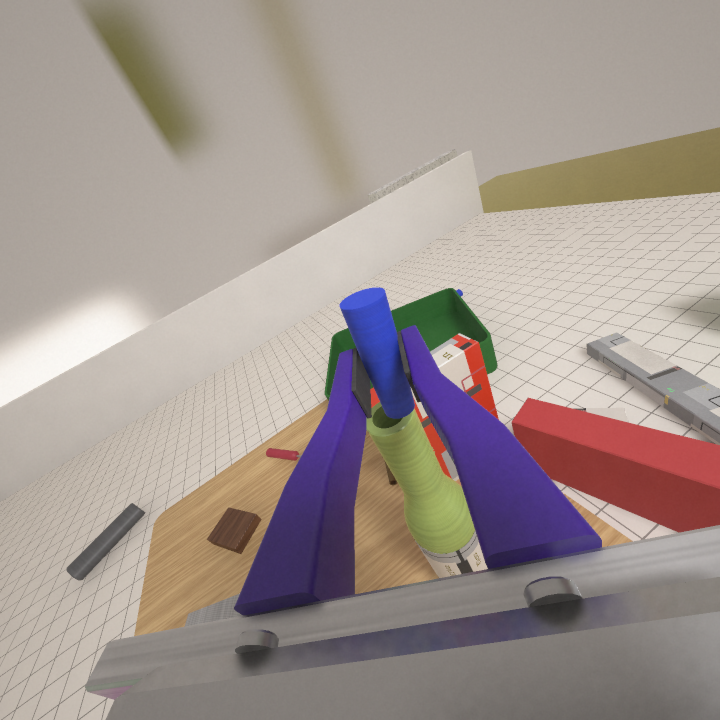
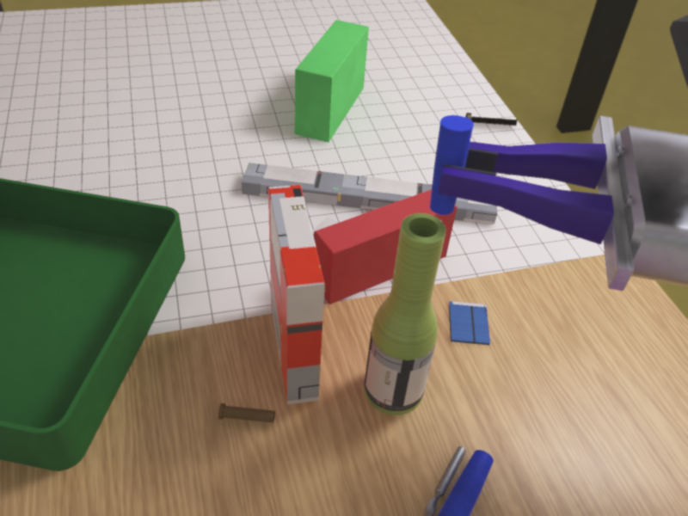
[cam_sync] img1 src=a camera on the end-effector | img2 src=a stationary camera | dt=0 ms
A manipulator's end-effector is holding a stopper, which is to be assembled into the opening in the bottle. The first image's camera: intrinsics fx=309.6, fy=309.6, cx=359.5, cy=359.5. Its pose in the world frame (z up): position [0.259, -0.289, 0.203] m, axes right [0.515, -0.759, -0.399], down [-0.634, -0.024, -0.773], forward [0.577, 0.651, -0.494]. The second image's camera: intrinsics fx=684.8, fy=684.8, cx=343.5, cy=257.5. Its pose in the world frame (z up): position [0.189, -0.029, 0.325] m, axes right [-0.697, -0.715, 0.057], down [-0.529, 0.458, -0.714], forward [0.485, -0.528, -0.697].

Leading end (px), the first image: (399, 407)
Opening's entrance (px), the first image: (388, 414)
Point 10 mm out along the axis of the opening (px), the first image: (378, 396)
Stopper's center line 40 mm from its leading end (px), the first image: (364, 304)
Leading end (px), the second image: (441, 207)
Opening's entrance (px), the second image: (423, 227)
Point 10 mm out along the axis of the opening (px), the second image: (426, 210)
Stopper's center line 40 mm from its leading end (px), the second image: (456, 126)
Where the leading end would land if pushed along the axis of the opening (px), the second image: (439, 220)
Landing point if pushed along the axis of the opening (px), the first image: (406, 421)

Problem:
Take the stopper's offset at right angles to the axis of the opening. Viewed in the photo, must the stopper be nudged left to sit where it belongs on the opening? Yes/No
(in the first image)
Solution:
Yes

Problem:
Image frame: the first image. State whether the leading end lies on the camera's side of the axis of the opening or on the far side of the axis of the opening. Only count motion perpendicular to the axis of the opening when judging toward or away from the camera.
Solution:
Camera's side

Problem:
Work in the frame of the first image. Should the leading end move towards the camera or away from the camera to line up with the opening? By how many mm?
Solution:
Away, 8 mm

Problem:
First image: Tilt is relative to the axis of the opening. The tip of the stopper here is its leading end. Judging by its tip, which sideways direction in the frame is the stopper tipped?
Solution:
Left

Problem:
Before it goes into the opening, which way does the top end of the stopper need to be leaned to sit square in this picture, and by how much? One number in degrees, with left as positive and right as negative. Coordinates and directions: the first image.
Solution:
5°

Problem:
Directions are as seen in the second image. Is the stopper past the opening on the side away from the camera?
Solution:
Yes

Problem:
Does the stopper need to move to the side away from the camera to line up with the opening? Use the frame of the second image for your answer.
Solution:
No

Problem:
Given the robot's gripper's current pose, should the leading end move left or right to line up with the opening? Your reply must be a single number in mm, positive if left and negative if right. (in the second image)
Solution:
6

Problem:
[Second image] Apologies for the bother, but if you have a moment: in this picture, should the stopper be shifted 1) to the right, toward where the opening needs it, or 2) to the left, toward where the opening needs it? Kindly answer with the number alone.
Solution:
2
